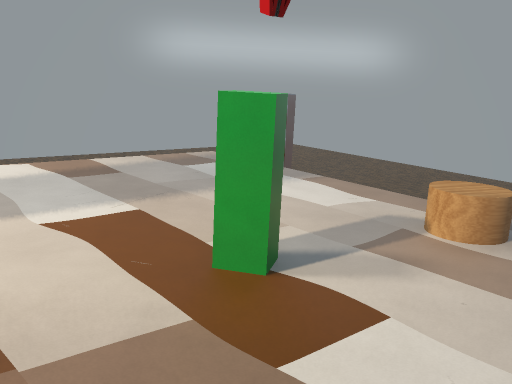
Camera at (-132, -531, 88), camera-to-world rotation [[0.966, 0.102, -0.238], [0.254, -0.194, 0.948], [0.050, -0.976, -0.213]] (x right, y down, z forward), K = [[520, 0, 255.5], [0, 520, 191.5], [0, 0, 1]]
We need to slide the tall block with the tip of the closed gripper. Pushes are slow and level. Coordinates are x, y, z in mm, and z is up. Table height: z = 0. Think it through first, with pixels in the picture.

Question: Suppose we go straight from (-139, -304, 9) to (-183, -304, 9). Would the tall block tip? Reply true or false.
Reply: Center of mass: (250, 180)
Path: (361, 262) to (264, 250)
The push is 9 mm up, and the edge of the base is 14 mm past the center of mass.
Tipping takes table friction over about 1.6, and most tables have less.
Answer: false
